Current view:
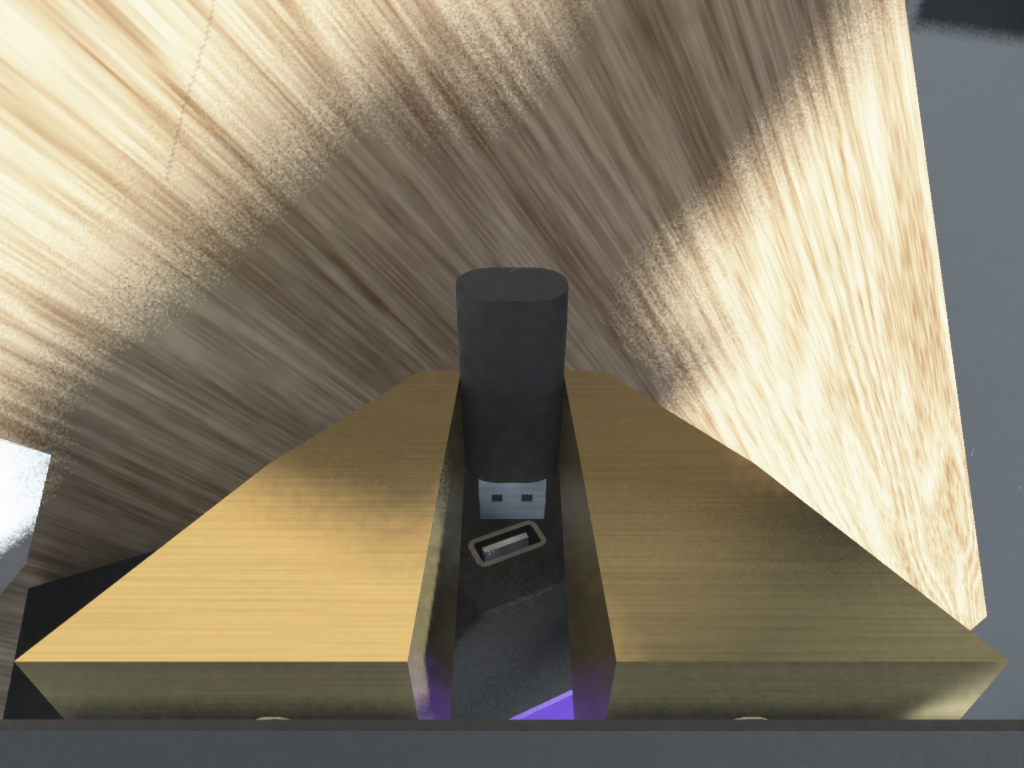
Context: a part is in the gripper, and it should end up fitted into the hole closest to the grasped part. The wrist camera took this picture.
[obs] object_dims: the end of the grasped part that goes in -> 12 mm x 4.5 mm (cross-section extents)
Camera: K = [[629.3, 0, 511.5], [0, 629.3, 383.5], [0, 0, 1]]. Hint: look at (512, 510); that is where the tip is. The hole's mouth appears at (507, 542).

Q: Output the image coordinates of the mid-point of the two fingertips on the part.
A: (511, 410)

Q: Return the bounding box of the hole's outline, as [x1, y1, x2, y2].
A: [472, 523, 542, 563]

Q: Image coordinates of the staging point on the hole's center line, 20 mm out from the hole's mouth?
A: (507, 466)

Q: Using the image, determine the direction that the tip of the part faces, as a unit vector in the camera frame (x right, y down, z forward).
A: [0.00, 0.80, 0.60]

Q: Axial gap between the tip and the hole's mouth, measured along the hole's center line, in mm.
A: 11 mm

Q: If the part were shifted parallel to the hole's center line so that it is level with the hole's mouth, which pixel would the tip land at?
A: (511, 550)

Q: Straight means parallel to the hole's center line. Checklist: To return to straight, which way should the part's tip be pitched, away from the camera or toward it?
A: The tip should be pitched 2° toward the camera.

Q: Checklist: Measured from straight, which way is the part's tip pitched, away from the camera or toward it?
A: The tip is pitched 2° away from the camera.

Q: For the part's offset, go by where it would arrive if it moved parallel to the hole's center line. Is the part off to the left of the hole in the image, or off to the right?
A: It's off to the right.

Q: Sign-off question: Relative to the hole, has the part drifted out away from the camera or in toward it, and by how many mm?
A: In toward the camera, 2 mm

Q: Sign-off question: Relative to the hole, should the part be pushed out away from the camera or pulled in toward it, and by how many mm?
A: Out away from the camera, 2 mm

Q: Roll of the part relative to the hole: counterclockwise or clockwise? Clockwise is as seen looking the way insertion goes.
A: clockwise

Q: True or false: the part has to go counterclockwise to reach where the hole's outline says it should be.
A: True.
